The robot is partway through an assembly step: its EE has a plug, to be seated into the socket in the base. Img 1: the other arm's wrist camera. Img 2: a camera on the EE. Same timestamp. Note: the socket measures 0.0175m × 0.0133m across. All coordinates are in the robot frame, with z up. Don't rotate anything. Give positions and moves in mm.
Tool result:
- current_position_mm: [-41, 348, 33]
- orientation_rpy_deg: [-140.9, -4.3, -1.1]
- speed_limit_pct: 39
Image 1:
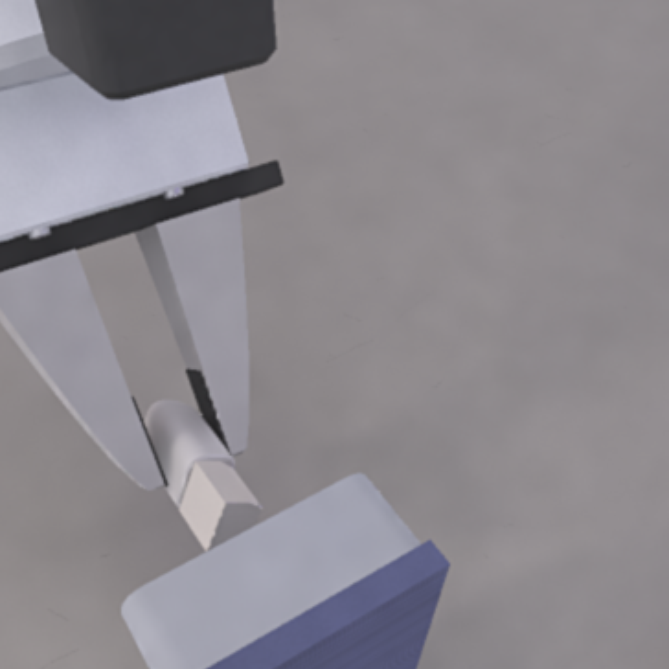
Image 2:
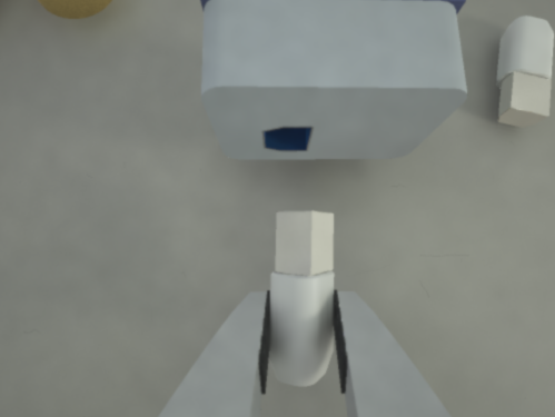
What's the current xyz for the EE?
[-41, 348, 33]

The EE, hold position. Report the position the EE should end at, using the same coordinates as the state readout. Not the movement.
[-41, 348, 33]

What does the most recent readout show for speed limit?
39%
